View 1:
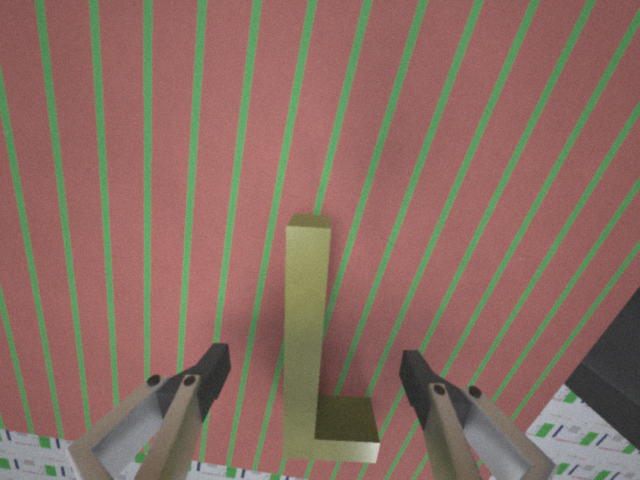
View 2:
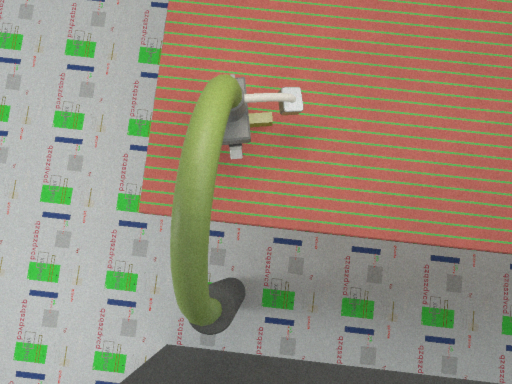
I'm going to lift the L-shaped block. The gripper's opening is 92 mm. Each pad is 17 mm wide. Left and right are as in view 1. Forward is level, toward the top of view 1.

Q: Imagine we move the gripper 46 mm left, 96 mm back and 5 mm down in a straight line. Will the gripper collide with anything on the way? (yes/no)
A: yes
